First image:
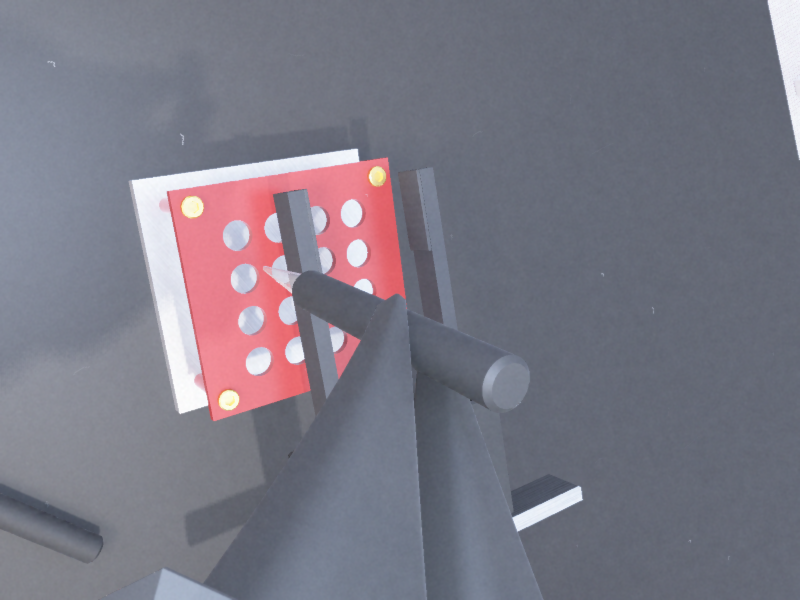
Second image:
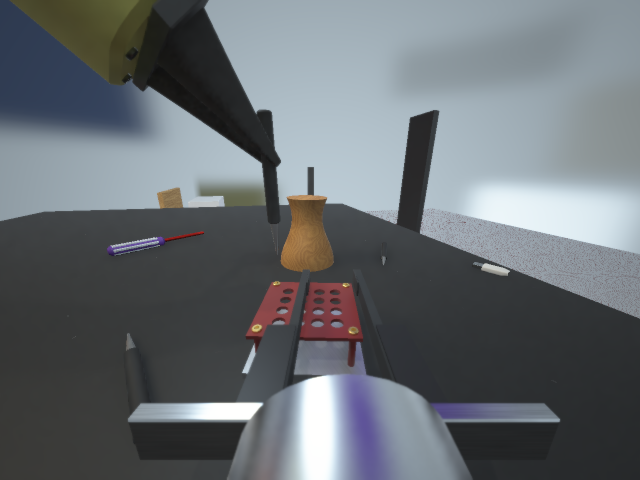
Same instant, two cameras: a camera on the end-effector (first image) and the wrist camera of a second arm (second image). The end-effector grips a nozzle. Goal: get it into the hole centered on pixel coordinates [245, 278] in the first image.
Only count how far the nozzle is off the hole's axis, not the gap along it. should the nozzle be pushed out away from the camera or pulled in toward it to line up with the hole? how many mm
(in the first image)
pushed out away from the camera, 9 mm
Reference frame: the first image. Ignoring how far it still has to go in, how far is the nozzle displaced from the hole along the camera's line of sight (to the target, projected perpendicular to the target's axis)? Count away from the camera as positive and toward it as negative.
-9 mm
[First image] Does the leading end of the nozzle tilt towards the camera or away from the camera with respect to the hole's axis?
towards
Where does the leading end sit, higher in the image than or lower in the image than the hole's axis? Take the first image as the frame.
higher
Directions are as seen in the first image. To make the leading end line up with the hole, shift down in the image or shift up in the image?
down
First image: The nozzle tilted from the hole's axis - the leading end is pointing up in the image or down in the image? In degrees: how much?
up, 5 deg
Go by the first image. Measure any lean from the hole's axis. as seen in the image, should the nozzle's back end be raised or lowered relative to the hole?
it should be raised.
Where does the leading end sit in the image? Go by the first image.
(265, 268)
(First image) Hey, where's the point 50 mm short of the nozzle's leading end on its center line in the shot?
(358, 313)
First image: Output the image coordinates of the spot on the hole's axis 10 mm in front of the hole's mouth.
(257, 282)
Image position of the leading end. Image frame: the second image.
(277, 254)
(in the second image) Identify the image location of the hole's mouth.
(285, 299)
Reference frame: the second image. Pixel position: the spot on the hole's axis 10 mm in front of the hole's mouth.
(285, 288)
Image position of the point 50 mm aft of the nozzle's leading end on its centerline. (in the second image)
(271, 189)
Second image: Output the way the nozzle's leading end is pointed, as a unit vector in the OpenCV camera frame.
[0.00, 0.92, 0.40]
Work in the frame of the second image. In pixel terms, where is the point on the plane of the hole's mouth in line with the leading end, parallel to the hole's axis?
(279, 294)
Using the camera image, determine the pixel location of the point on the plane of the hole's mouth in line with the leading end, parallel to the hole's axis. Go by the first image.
(220, 257)
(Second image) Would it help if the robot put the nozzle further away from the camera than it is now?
No
